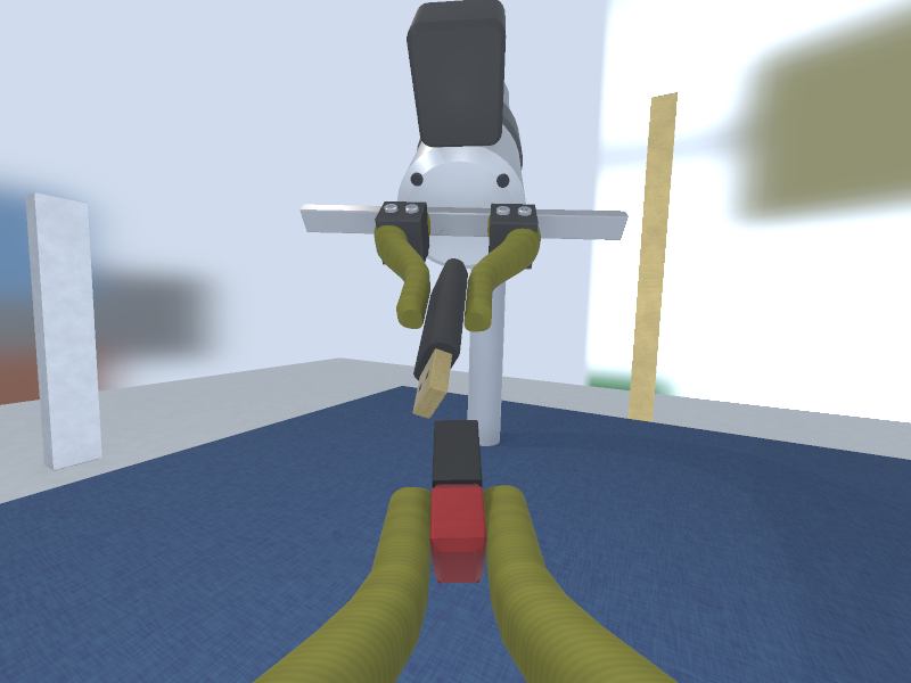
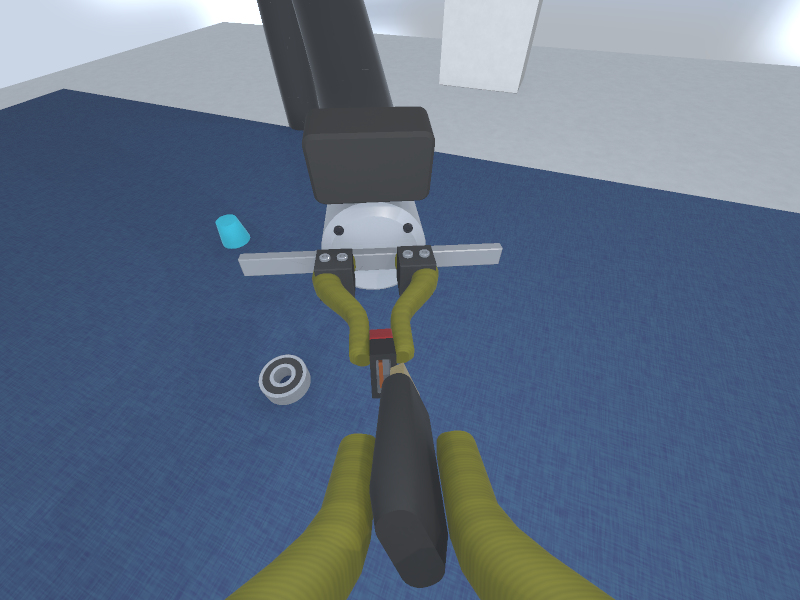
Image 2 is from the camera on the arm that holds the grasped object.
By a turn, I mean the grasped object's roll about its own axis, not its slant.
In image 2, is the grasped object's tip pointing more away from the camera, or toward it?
Away

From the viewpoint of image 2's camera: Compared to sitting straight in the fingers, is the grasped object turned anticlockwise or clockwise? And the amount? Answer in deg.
23° anticlockwise

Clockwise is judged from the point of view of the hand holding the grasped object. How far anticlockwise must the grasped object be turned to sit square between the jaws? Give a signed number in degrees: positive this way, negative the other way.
-23

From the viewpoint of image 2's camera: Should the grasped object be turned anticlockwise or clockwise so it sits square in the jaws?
Clockwise

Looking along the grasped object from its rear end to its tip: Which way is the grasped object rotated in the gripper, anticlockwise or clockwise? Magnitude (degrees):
23° anticlockwise
